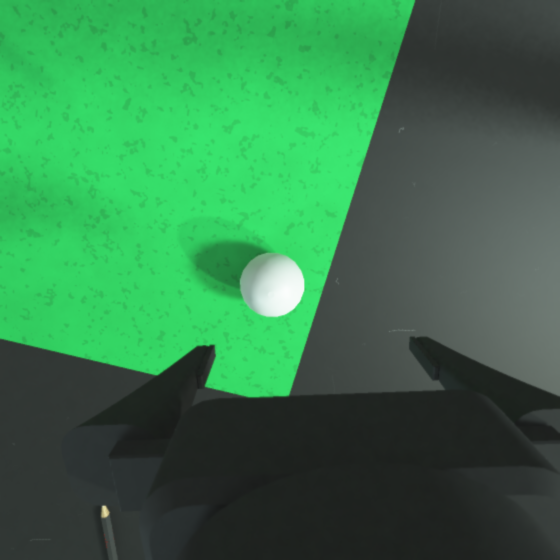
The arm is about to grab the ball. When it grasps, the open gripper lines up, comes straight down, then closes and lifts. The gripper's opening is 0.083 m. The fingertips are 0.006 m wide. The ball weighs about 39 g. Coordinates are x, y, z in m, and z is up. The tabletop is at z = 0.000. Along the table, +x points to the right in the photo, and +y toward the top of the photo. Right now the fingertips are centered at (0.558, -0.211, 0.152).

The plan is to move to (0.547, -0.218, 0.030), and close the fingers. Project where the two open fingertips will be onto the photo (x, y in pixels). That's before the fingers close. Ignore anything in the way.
(230, 283) and (338, 279)

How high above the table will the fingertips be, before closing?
0.030 m

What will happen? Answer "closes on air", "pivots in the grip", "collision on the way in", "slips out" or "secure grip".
secure grip

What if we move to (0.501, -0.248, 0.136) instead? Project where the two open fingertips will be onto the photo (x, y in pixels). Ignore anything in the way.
(112, 400) and (276, 393)

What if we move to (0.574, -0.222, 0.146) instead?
(254, 365) and (437, 358)
